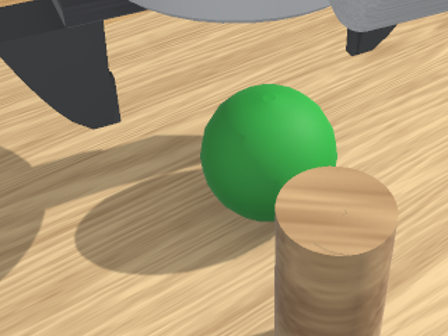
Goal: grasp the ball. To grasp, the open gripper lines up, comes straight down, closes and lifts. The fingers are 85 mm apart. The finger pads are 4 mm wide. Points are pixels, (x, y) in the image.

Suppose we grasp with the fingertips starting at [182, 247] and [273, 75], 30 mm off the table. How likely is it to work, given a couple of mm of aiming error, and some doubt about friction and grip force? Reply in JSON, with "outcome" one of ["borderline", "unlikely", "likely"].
{"outcome": "borderline"}
